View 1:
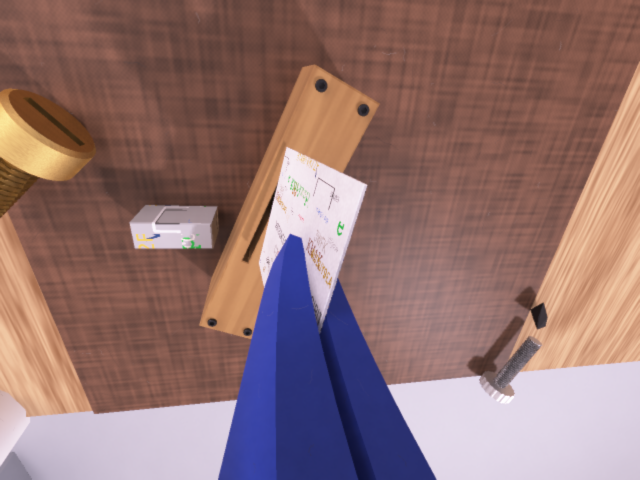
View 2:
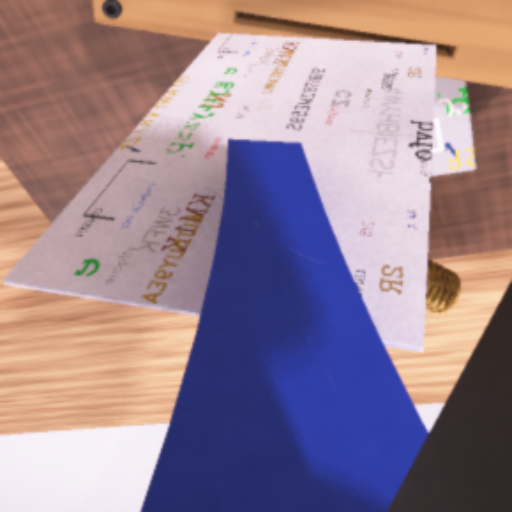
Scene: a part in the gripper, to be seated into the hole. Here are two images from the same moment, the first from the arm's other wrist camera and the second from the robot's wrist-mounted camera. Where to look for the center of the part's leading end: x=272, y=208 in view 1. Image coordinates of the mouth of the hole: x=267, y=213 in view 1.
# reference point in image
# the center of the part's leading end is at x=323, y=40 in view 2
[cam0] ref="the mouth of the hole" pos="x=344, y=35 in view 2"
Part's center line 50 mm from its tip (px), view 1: x=293, y=248
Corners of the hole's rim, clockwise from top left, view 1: x=290, y=156, x=296, y=160, x=248, y=263, x=241, y=260
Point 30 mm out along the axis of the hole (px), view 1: x=268, y=243
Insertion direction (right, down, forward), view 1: [-0.15, -0.46, 0.87]
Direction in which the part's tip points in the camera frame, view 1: [-0.25, -0.35, 0.90]
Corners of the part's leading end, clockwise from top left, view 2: x=223, y=33, x=430, y=44, x=430, y=48, x=224, y=36
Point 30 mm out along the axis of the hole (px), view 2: x=342, y=99
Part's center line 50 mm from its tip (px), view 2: x=271, y=152
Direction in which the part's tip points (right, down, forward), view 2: [0.21, -0.54, 0.81]
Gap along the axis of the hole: 5 mm
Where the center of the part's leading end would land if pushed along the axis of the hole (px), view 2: x=324, y=31
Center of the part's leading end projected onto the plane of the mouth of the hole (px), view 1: x=272, y=204
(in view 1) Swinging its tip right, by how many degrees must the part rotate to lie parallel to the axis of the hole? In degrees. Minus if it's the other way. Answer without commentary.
6
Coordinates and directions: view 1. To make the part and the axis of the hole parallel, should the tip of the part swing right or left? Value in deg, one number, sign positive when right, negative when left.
6
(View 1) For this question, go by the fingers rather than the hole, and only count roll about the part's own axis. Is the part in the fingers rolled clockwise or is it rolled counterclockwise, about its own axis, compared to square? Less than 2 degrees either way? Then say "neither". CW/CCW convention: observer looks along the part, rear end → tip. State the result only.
Counterclockwise
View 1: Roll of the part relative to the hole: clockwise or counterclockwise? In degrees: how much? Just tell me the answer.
Counterclockwise, 10 degrees
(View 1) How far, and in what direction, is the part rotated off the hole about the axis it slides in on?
10 degrees counterclockwise
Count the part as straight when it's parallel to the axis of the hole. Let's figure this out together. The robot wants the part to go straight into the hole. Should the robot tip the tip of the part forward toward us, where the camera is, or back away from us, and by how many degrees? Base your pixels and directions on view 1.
Forward toward us, 6 degrees.
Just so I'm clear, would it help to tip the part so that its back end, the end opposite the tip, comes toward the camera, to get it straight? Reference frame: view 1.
No
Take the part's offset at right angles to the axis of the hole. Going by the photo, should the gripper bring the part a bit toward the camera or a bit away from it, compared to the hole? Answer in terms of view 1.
A bit away from the camera, 5 mm.
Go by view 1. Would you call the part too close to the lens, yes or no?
Yes
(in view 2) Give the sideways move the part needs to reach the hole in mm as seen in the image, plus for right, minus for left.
+5 mm
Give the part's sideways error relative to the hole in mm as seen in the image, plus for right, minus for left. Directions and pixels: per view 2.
-5 mm
